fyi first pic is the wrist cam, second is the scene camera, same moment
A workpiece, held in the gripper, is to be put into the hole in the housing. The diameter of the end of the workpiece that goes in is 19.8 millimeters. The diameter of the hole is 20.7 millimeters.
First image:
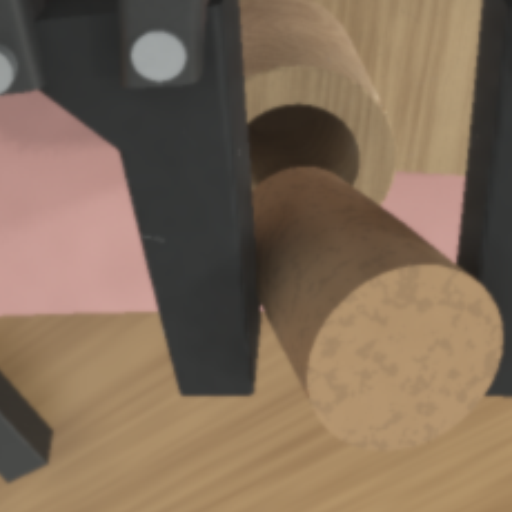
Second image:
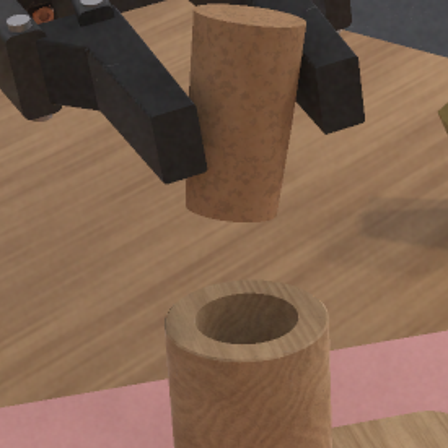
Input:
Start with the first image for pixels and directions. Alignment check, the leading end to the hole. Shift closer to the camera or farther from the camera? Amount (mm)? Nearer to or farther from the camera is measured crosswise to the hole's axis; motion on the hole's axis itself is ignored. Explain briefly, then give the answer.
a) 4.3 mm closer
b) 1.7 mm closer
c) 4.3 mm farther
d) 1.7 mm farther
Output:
The first image: leading end at x=299, y=229, hole at x=294, y=164
The second image: leading end at x=231, y=209, hole at x=246, y=318
Let g be the gap along the axis, d the offset away from the first image's camera, and s the offset to the right in the first image
s ≈ -1.2 mm
In the first image it looks 8.7 mm out along the axis: 0.43 g + 0.9 d + 0.01 s = 8.7
In the second image it looks 21.3 mm out along the axis: 0.87 g - 0.44 d + 0.23 s = 21.3
Solving: g = 23.9 mm, d = -1.7 mm
Final answer: d
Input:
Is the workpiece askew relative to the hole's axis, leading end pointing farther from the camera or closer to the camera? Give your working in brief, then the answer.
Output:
Leading end at x=299, y=229
30 mm back along its center line: x=380, y=327
If it were straight, that would be at x=326, y=365
The difference has a component of 21.4 px closer to the camera
At about 7.43 px/mm, that's 21.4 / 7.43 = 2.9 mm
Its rear end leans asin(2.9 / 30) = 6° that way, so its leading end points farther from the camera
Final answer: farther
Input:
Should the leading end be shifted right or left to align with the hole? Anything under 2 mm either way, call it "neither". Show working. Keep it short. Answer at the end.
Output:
Leading end at x=299, y=229, hole at x=294, y=164
Gap along the axis ≈ 24.0 mm
Pushed straight in, it lands at x=285, y=156
Its miss has a component of 7.8 px left
Scale that way ≈ 6.4 px/mm
Offset = 7.8 / 6.4 = 1.2 mm
Final answer: neither
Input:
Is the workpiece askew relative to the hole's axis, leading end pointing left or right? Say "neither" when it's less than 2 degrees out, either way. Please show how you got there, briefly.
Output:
Leading end at x=299, y=229
30 mm back along its center line: x=380, y=327
If it were straight, that would be at x=326, y=365
The difference has a component of 60.7 px right
At about 9.42 px/mm, that's 60.7 / 9.42 = 6.4 mm
Its rear end leans asin(6.4 / 30) = 12° that way, so its leading end points left
Final answer: left
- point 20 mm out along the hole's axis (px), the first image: x=307, y=224
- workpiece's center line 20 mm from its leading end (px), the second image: x=241, y=108
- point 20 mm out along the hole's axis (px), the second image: x=242, y=229
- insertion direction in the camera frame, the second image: [-0.02, 0.85, 0.53]
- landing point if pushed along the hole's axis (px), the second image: x=237, y=316
